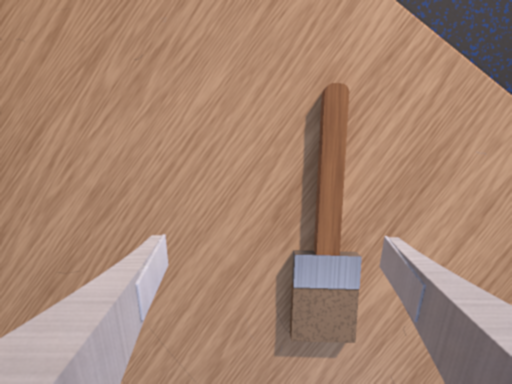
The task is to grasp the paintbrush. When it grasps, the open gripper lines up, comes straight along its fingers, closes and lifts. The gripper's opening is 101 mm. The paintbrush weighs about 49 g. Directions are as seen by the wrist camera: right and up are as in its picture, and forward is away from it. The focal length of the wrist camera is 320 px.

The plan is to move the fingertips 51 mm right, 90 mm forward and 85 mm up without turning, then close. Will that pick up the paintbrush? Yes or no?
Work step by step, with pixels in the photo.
Open fingertips: [268, 114] and [402, 116]
Their height above the table: 9 mm
Way in: clear.
The fingers overlap it by 5 mm from their tips.
Width at the pads: 17 mm
Once gripped, the pads press on it head-on.
Weight: about 49 g
Center of mass: [326, 246]
The pads can hold that.
Answer: Yes

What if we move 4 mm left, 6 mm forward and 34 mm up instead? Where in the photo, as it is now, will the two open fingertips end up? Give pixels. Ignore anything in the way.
[162, 178] and [368, 180]
